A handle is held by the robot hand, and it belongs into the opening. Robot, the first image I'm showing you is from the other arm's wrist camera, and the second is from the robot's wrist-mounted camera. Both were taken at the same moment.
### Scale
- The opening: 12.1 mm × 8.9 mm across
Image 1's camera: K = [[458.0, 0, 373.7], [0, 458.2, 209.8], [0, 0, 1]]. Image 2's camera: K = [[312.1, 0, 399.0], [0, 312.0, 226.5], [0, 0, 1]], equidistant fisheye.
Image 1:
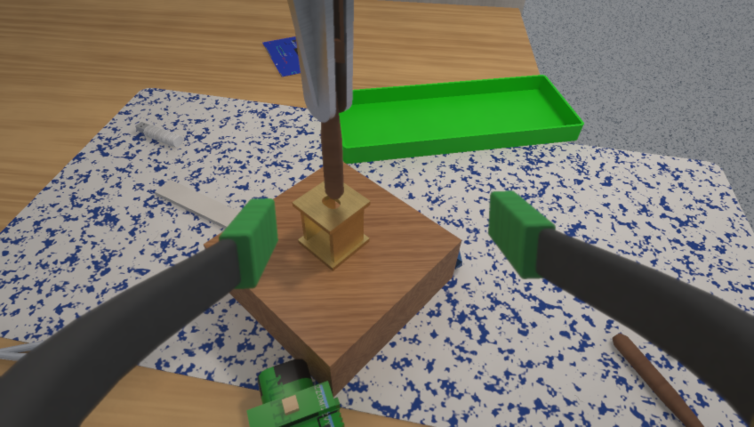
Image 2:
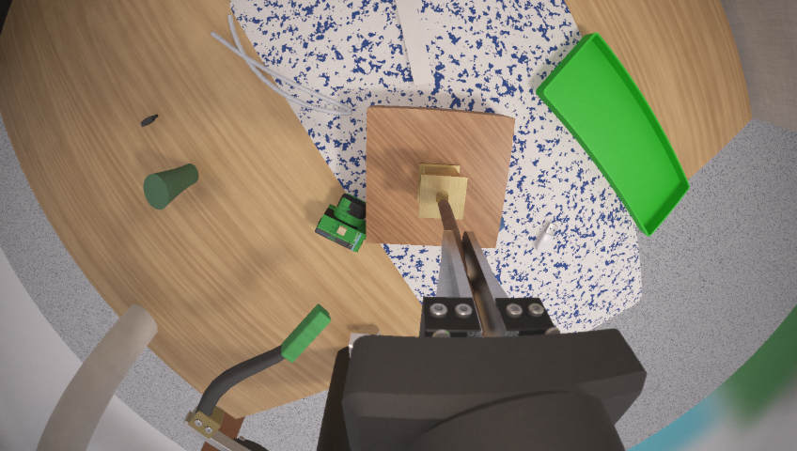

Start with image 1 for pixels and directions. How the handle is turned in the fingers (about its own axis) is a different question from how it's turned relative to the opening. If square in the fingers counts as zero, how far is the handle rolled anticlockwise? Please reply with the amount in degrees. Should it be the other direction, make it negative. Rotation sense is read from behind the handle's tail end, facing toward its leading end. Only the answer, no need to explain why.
32
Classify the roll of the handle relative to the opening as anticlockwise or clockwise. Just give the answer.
Anticlockwise
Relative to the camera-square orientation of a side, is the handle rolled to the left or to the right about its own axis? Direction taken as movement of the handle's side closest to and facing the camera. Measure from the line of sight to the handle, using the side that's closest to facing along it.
Left
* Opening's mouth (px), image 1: (331, 202)
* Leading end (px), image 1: (334, 196)
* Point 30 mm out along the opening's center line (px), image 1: (328, 164)
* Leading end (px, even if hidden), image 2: (444, 204)
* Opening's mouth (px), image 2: (442, 198)
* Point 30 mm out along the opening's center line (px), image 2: (447, 213)
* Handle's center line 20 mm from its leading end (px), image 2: (447, 215)
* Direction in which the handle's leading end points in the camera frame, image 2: [0.02, -0.42, 0.91]
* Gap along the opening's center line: 6.3 mm
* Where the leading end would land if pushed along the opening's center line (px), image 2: (443, 201)
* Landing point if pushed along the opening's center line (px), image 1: (335, 203)
